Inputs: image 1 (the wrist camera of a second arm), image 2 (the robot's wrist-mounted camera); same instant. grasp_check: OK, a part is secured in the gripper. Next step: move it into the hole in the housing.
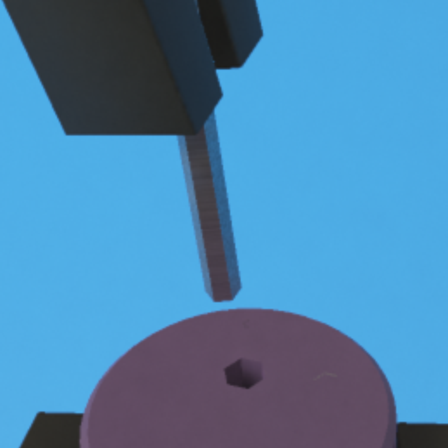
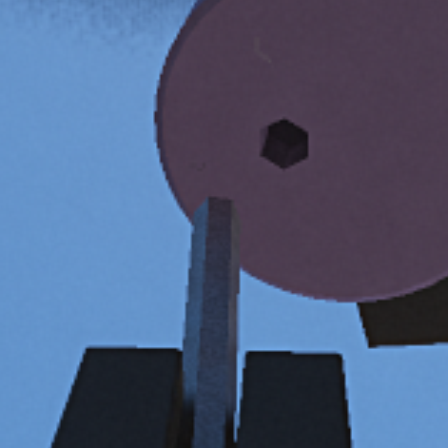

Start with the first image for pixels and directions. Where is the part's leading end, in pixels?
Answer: [223, 291]
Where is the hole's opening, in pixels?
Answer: [244, 373]
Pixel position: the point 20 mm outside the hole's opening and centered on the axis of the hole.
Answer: [235, 221]
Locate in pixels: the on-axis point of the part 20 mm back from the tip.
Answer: [200, 150]
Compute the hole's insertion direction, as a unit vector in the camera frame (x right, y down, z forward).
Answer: [0.01, 0.88, 0.48]
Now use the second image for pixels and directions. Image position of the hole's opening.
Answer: [284, 143]
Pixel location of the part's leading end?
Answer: [217, 215]
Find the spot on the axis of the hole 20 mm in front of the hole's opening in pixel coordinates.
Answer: [248, 249]
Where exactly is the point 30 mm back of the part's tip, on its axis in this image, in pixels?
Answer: [206, 416]
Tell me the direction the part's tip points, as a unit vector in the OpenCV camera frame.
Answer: [-0.05, -0.25, 0.97]
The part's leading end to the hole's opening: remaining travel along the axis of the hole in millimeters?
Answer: 7 mm
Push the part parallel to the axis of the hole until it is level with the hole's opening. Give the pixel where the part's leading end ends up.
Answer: [230, 182]
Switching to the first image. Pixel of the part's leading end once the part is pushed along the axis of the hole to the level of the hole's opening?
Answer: [226, 337]
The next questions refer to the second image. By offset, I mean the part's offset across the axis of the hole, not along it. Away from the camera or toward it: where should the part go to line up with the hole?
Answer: Toward it
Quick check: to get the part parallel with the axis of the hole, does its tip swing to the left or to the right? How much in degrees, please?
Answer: right, 8°
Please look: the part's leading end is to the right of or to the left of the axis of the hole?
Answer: left
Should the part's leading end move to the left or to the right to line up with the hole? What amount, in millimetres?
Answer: right, 3 mm
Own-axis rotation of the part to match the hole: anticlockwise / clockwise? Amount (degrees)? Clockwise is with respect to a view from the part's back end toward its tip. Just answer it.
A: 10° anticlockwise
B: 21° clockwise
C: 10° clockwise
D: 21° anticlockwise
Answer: B
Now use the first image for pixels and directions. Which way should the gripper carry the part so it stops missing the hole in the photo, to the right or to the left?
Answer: It should carry it to the right.
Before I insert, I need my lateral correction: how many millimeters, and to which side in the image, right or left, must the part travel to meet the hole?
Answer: 2 mm, right
